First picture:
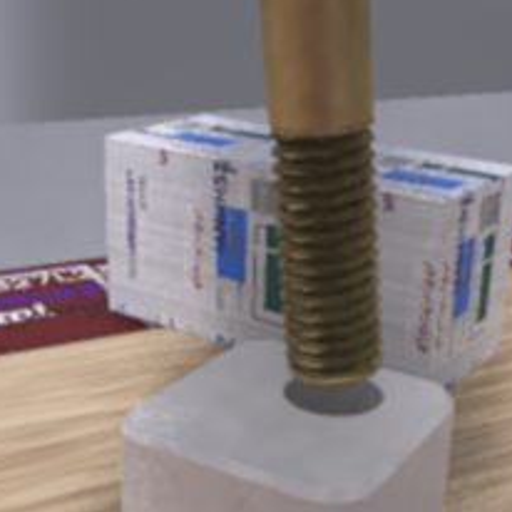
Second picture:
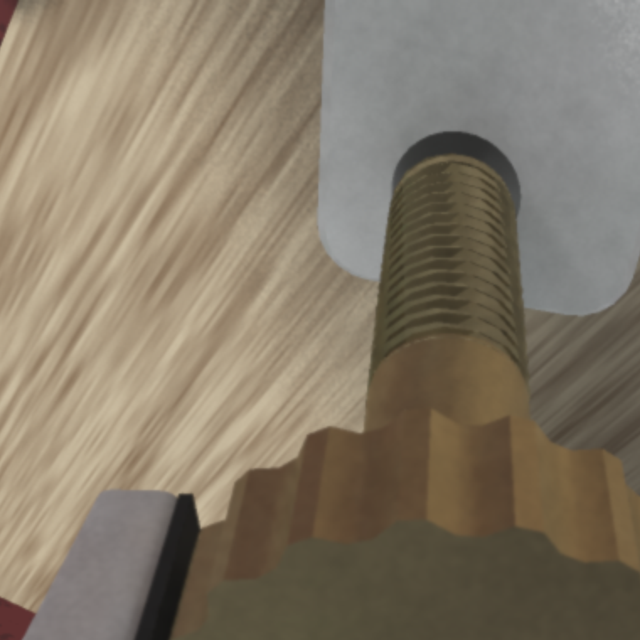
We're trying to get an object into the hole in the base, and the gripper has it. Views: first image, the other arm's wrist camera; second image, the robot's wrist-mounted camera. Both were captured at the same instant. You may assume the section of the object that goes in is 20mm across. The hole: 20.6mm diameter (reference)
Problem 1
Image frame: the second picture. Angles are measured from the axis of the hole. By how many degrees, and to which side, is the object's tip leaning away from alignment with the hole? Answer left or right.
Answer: 4 degrees, left

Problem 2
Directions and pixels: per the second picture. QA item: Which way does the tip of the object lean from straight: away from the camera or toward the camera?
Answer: The tip leans 5° away from the camera.

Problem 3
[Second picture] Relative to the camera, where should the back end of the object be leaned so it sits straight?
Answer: Away from the camera

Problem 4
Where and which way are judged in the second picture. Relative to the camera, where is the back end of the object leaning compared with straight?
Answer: Toward the camera
